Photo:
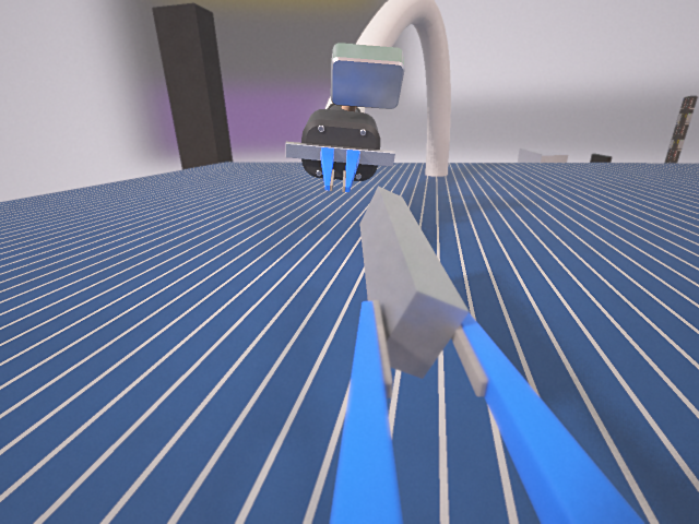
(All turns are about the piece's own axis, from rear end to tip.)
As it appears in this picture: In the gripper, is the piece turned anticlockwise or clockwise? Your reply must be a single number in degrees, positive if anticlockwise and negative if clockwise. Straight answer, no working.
-25
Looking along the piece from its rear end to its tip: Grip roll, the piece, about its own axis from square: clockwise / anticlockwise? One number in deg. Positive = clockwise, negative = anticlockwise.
25
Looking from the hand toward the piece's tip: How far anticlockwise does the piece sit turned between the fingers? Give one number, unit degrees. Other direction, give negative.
-25
